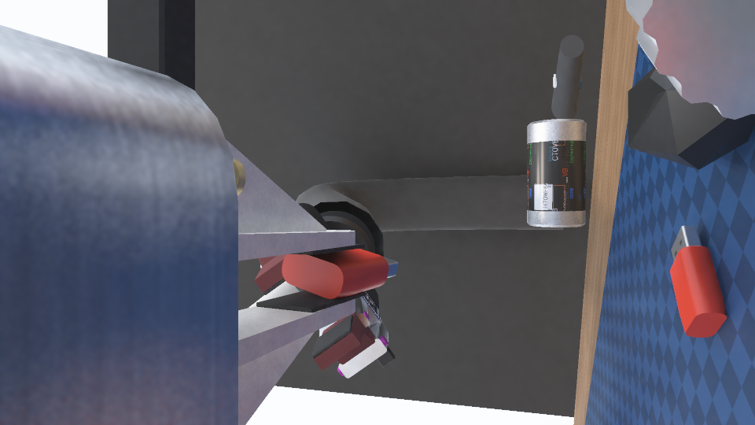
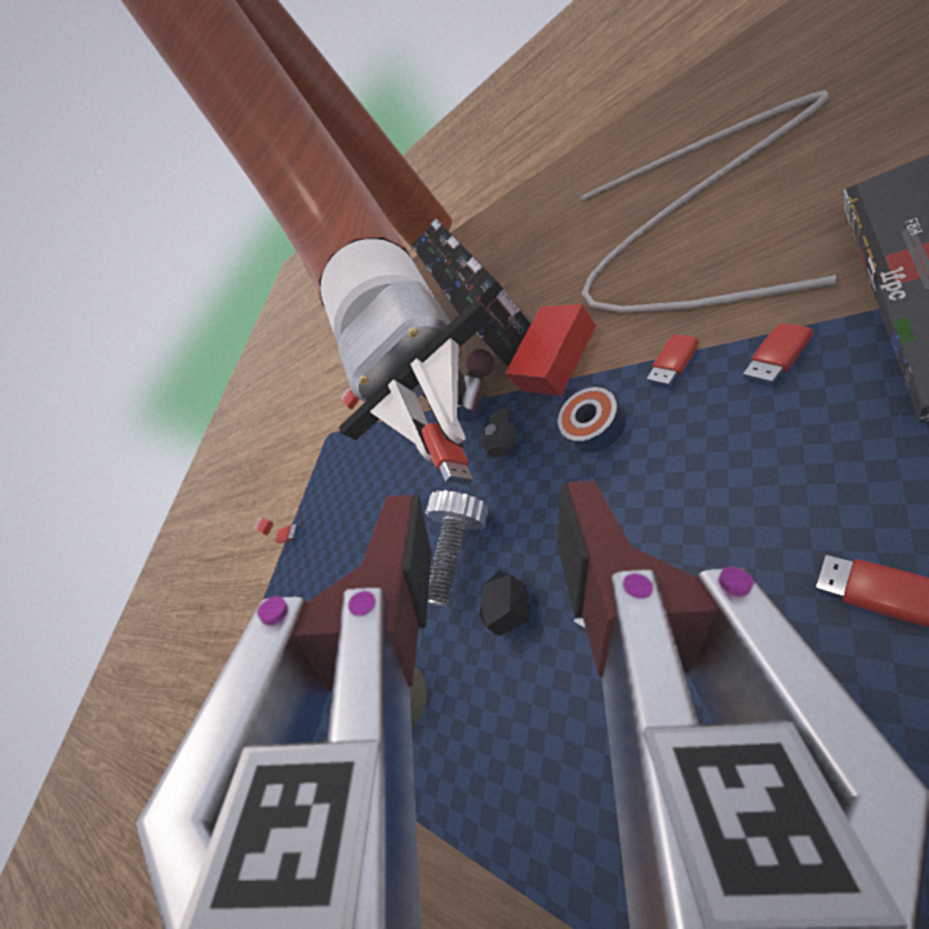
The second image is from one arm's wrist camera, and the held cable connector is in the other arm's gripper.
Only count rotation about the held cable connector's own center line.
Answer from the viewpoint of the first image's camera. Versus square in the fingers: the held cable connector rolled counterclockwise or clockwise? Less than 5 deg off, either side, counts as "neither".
clockwise

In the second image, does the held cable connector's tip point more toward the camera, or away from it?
toward
